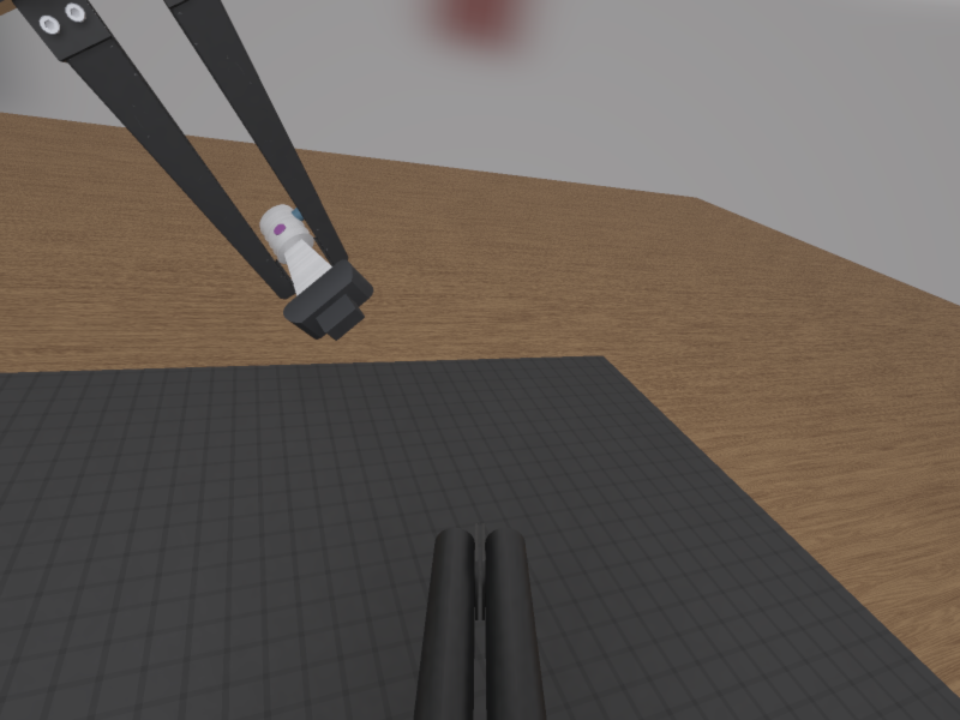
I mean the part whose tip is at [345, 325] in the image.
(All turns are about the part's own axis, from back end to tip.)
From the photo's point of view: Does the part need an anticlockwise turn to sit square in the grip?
no
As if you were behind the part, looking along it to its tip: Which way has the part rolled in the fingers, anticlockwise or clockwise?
clockwise
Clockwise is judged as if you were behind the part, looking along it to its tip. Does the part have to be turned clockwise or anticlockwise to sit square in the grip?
anticlockwise
